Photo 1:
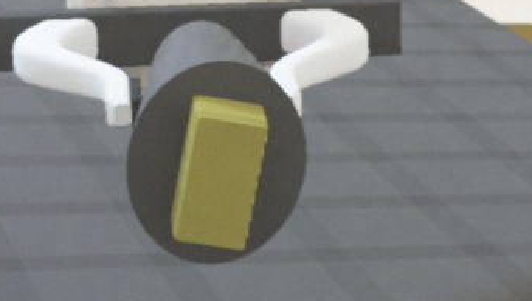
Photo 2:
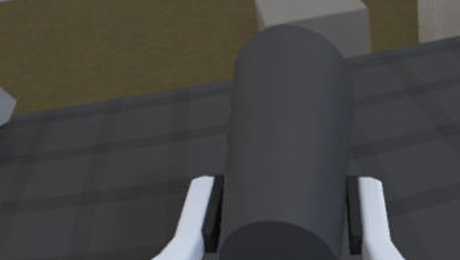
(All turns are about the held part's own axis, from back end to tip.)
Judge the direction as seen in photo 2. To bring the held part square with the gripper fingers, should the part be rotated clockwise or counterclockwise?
clockwise
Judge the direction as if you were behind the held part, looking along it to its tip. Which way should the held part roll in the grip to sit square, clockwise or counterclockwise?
clockwise
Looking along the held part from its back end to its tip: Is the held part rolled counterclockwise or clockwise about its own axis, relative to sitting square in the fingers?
counterclockwise
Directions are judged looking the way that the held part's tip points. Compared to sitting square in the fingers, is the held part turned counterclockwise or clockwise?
counterclockwise
